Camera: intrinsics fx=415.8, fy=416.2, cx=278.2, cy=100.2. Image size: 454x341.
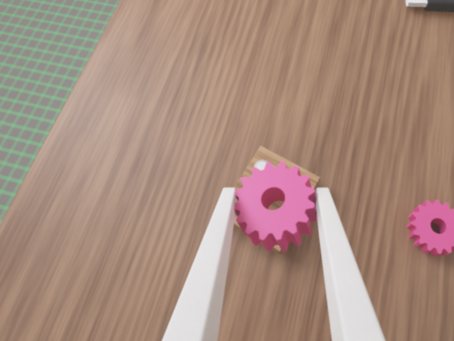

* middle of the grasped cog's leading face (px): (278, 211)
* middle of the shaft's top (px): (262, 166)
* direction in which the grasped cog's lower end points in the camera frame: [0.17, 0.60, 0.78]
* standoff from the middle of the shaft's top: 30 mm
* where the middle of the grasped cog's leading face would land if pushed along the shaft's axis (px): (281, 226)
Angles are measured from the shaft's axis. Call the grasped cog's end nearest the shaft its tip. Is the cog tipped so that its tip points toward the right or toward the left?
Its tip points toward the right.
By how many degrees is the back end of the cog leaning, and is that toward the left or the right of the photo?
4.5°, toward the left.
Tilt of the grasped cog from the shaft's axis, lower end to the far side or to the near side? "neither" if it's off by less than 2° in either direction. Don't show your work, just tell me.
near side
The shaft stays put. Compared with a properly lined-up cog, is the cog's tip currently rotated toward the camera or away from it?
The tip is rotated 11.6° toward the camera.
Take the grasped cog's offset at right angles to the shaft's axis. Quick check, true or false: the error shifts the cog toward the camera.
True
